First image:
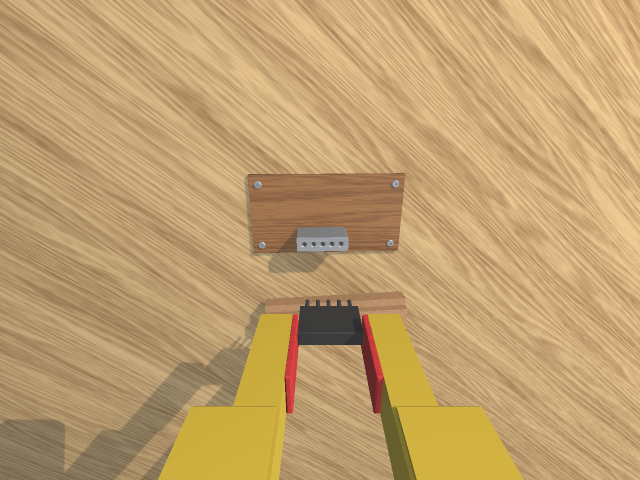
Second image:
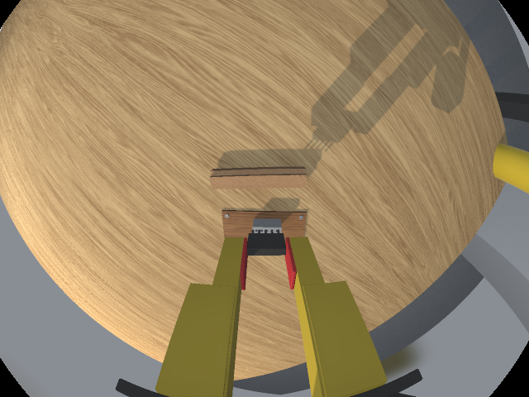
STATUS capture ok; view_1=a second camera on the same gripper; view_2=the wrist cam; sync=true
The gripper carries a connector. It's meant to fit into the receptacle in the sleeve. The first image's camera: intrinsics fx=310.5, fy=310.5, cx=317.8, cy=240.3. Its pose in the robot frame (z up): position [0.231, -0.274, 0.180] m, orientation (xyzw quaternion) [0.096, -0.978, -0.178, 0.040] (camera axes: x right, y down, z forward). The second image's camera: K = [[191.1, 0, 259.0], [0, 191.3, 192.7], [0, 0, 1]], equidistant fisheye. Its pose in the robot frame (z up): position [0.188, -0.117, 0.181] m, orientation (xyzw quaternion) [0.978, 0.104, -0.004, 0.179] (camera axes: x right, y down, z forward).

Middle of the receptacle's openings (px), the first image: [322, 244]
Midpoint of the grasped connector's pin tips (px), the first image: [328, 301]
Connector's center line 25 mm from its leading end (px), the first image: [330, 333]
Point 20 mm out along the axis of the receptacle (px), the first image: [325, 259]
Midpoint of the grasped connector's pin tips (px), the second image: [265, 230]
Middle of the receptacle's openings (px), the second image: [267, 230]
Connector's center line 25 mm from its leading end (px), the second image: [266, 249]
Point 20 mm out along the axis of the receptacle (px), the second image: [266, 242]
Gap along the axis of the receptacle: 28.9 mm
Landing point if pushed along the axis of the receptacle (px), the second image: [266, 214]
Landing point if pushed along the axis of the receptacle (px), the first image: [324, 274]

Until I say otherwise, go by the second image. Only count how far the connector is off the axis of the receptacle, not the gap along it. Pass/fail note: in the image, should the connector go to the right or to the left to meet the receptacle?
To the right

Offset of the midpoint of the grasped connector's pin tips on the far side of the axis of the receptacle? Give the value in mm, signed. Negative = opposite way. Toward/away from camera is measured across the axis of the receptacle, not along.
-18.4

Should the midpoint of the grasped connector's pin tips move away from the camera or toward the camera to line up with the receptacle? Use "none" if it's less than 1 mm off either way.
Away
